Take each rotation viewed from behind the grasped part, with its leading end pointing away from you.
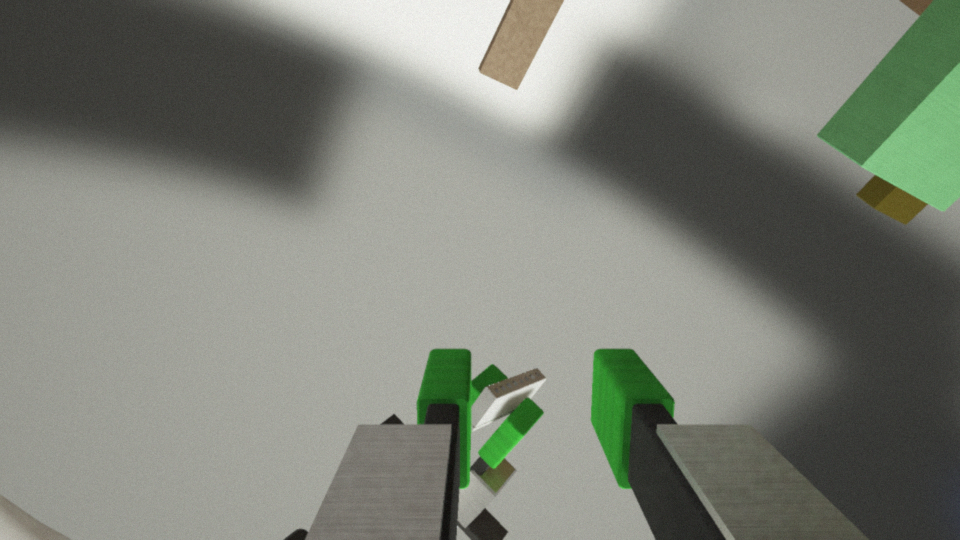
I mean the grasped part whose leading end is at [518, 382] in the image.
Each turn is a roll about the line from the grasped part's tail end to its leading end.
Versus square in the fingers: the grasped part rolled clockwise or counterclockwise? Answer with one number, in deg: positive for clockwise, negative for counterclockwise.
-13

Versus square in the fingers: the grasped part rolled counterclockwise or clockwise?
counterclockwise
